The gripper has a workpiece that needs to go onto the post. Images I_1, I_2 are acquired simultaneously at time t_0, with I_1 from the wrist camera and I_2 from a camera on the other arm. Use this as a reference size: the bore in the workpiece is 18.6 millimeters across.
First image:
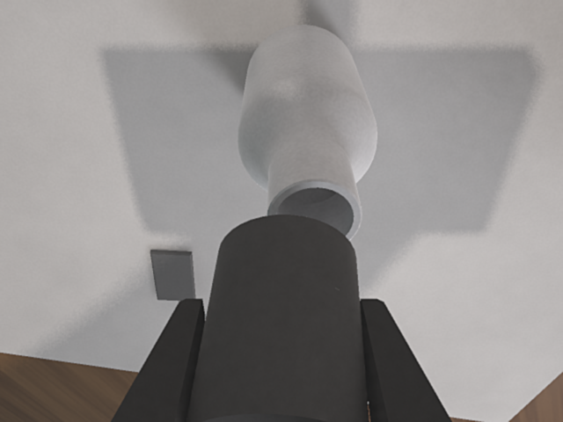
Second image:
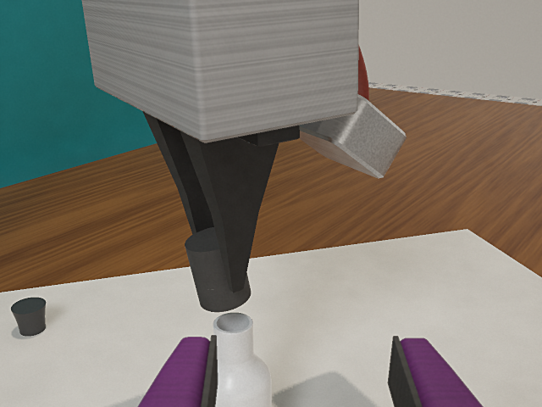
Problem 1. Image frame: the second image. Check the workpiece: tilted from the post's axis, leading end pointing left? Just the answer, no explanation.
no
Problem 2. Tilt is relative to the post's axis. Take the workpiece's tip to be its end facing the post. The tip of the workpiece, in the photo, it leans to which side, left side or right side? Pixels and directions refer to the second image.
right
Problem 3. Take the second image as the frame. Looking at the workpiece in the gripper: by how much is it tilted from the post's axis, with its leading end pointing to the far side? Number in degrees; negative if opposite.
1
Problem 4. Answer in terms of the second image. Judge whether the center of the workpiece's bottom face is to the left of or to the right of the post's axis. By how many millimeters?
left, 3 mm
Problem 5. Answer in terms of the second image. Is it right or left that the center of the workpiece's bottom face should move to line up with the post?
right
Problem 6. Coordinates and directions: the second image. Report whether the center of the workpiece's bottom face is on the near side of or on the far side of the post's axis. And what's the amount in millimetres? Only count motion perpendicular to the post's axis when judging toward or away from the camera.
far side, 4 mm
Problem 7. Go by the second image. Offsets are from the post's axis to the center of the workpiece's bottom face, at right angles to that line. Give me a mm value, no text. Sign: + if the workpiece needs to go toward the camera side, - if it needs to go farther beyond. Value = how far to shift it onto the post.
4
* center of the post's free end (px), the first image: (314, 219)
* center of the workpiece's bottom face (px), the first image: (286, 260)
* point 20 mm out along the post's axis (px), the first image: (322, 300)
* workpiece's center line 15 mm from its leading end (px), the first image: (282, 340)
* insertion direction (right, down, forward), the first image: [0.00, -0.60, 0.80]
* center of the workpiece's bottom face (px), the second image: (225, 297)
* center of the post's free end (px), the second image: (233, 322)
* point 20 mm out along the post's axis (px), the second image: (231, 282)
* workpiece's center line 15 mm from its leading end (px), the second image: (218, 268)
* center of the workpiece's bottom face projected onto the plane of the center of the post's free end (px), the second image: (226, 317)
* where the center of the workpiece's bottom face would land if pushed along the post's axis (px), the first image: (286, 222)
